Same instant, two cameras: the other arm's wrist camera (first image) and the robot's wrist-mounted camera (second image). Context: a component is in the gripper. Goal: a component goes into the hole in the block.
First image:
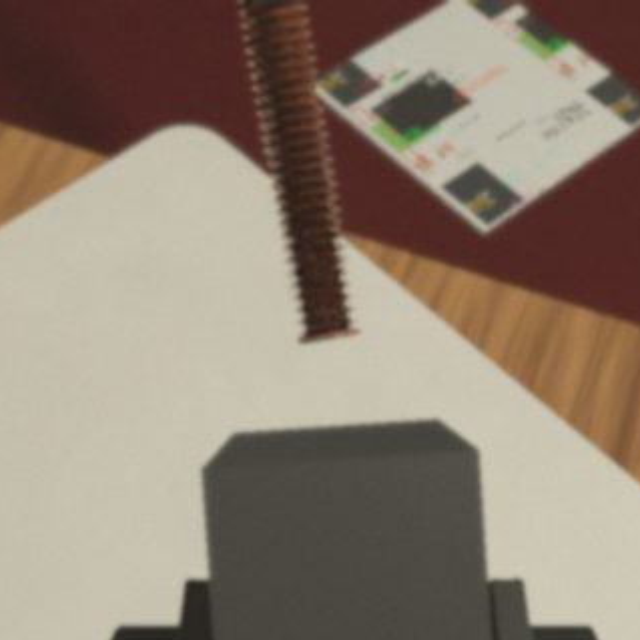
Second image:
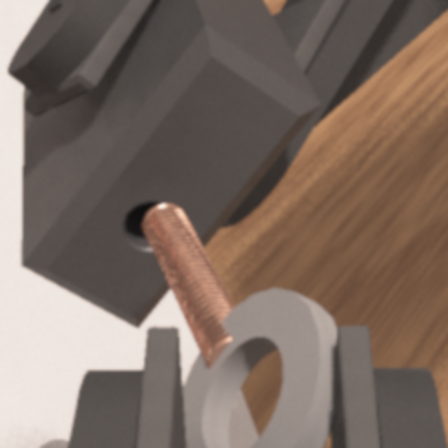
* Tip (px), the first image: [329, 339]
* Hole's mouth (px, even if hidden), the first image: [312, 430]
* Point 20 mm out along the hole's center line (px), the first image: [289, 107]
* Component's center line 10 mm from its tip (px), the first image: [300, 171]
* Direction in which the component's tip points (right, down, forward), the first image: [0.17, 0.98, 0.12]
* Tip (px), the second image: [164, 222]
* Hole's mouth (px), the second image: [150, 226]
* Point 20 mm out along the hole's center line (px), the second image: [172, 347]
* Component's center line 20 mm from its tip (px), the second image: [226, 346]
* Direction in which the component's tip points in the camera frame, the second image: [-0.32, -0.46, 0.83]
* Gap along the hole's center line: 5 mm
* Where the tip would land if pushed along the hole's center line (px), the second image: [158, 195]
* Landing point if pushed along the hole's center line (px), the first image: [335, 428]

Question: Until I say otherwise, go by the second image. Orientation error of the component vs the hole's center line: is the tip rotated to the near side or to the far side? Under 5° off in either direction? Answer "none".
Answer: none

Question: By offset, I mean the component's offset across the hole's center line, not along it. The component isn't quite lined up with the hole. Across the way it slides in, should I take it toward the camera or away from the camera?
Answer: away

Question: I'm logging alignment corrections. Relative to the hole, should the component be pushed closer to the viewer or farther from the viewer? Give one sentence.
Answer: It should be pushed farther from the viewer.

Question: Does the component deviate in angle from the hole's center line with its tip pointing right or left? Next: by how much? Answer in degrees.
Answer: 7.6° left

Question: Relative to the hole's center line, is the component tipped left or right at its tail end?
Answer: Right

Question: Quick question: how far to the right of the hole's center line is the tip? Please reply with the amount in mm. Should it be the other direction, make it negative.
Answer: 1

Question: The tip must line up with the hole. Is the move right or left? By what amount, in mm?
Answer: 1 mm left
